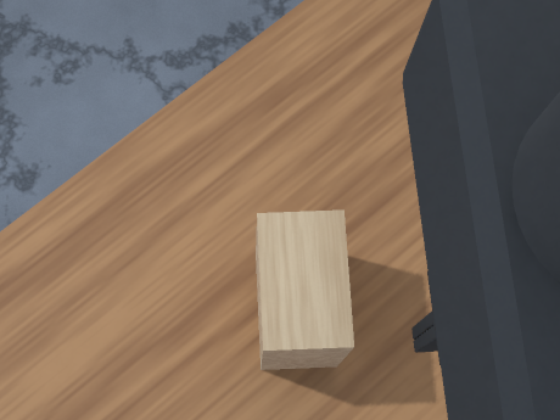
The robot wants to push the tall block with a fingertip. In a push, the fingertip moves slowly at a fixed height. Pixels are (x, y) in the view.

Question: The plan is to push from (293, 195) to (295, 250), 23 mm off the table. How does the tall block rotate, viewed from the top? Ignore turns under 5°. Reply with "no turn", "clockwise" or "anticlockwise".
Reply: no turn
